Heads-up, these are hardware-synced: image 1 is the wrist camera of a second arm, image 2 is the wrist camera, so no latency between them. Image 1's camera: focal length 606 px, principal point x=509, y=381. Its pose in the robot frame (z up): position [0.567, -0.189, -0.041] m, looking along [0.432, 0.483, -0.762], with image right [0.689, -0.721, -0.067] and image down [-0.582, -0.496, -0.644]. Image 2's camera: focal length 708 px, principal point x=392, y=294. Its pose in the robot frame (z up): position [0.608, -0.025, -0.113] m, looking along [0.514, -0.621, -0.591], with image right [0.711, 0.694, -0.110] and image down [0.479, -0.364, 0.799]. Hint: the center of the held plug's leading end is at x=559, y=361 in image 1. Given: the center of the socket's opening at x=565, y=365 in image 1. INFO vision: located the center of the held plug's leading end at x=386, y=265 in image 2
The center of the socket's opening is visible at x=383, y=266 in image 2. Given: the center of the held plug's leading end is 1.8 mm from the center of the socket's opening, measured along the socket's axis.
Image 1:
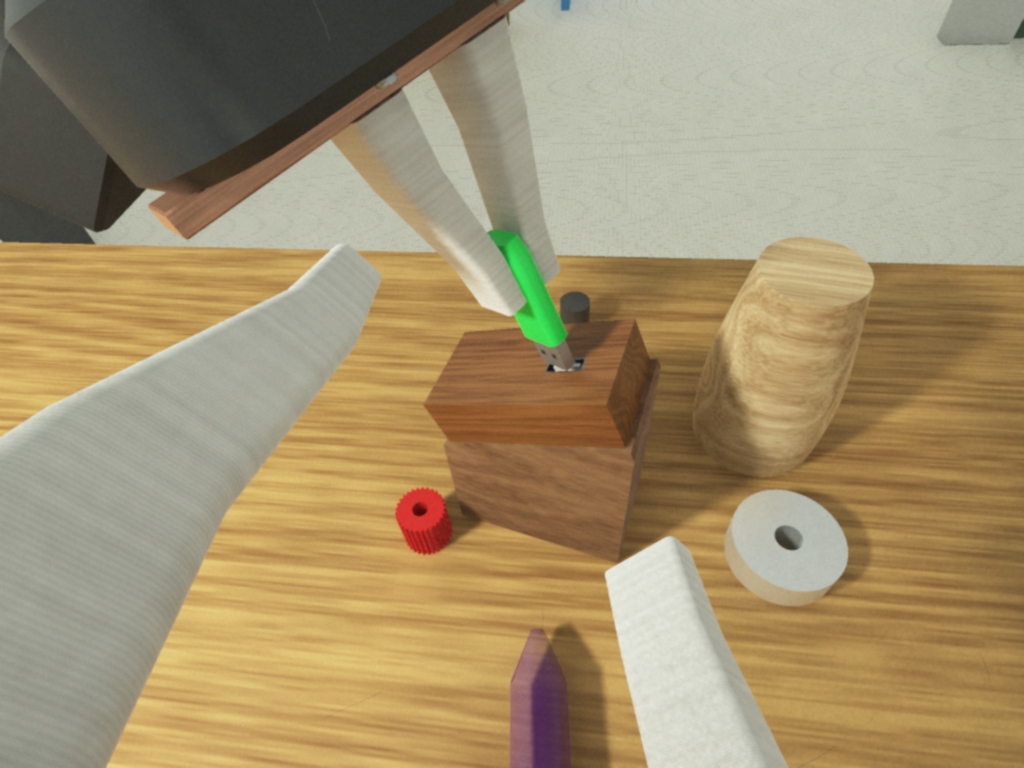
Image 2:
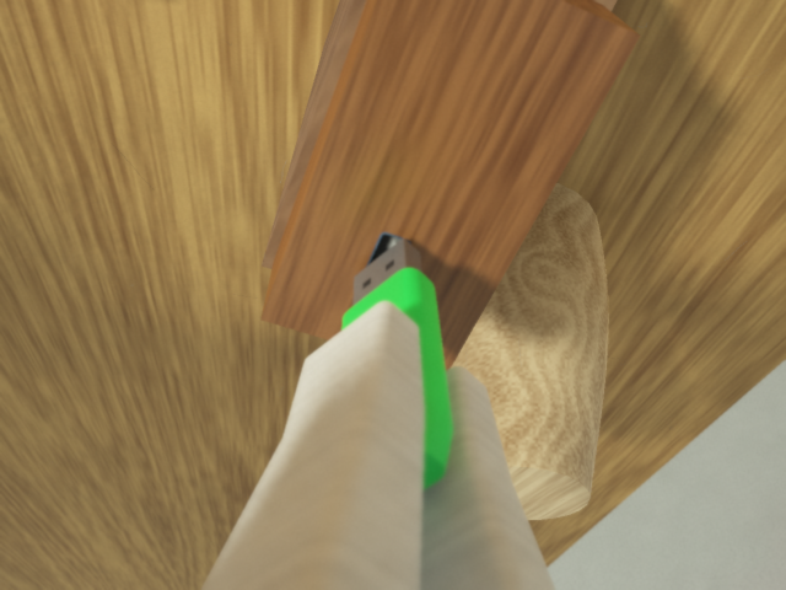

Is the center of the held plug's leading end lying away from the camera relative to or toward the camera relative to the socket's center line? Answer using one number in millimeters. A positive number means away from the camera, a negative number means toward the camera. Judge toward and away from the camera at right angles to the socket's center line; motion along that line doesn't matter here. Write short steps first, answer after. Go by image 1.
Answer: Image 1: leading end at x=559, y=361, socket at x=565, y=365
Image 2: leading end at x=386, y=265, socket at x=383, y=266
Let g be the gap along the axis, d the offset away from image 1's camera, and s the offset to the right in image 1
s ≈ -1.3 mm
In image 1 it looks 1.9 mm out along the axis: 0.78 g + 0.63 d = 1.9
In image 2 it looks 0.5 mm across the axis (right is positive): 0.98 d + 0.22 s = 0.5
Solving: g = 1.8 mm, d = 0.8 mm
So: +0.8
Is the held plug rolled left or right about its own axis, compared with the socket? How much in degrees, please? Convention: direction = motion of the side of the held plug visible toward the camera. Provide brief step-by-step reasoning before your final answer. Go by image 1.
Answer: Across its leading end, its midline runs from x=554, y=366 to x=563, y=357
Matched to the socket, that would run from x=557, y=366 to x=561, y=357
So it's rolled about 26° left
So: 26° left
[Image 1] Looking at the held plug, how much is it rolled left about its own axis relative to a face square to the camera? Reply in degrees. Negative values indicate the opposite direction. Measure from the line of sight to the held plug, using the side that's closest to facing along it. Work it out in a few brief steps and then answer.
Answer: Across its leading end, its midline runs from x=554, y=366 to x=563, y=357
Square to the camera, that would run from x=553, y=364 to x=565, y=358
So it's rolled about 28° right
So: -28
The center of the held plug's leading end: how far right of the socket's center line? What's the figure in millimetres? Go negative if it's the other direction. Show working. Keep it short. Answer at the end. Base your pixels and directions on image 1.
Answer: Leading end at x=559, y=361, socket at x=565, y=365
Gap along the axis ≈ 1.8 mm
Pushed straight in, it lands at x=561, y=365
Its miss has a component of 3.8 px left
Scale that way ≈ 3.02 px/mm
Offset = 3.8 / 3.02 = 1.3 mm
So: -1.3
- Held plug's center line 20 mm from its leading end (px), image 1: x=537, y=316
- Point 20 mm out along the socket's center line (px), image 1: x=543, y=320
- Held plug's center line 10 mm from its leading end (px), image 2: x=387, y=296
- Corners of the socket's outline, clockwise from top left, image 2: x=383, y=233, x=410, y=242, x=384, y=298, x=357, y=289
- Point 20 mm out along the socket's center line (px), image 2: x=385, y=333
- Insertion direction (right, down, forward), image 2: [-0.02, -0.56, 0.83]
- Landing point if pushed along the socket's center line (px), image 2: x=386, y=259
